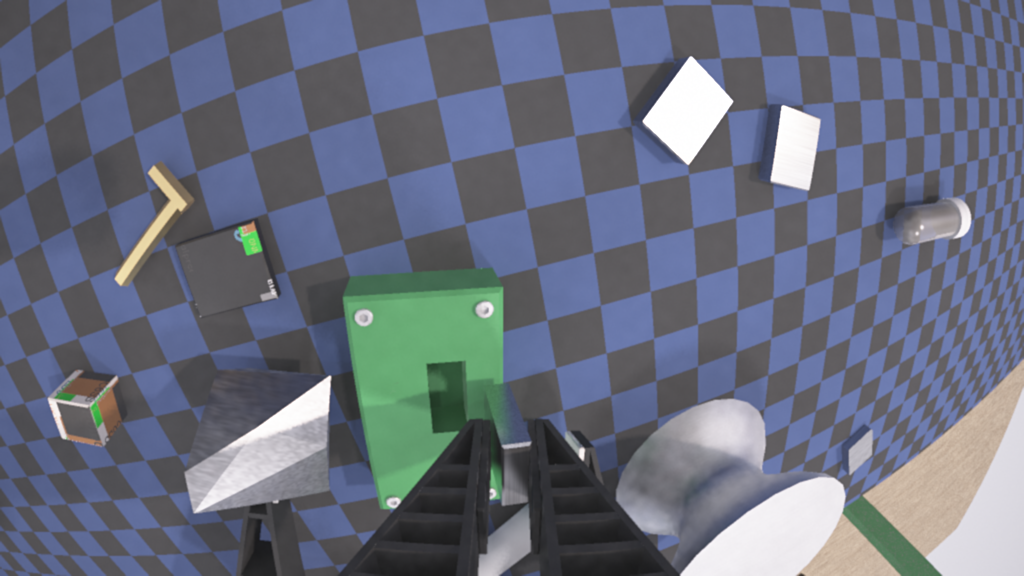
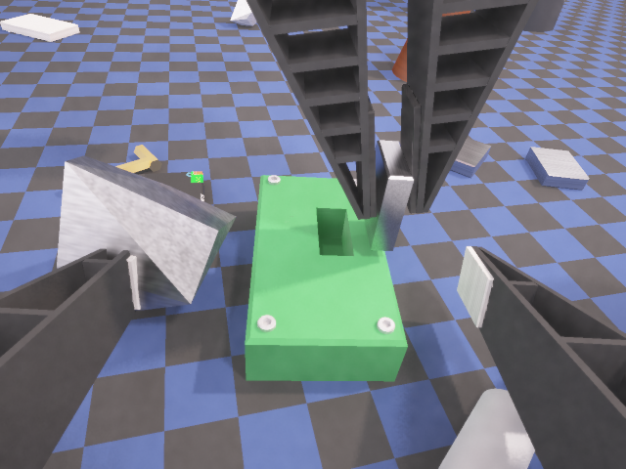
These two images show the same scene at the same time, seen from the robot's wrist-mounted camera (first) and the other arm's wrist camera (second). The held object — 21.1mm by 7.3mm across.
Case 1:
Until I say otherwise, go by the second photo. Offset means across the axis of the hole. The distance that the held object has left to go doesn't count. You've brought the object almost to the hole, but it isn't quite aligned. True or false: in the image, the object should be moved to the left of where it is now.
True
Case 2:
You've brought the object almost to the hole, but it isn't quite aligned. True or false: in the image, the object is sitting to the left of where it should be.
False
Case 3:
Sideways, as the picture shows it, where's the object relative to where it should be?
Too far right
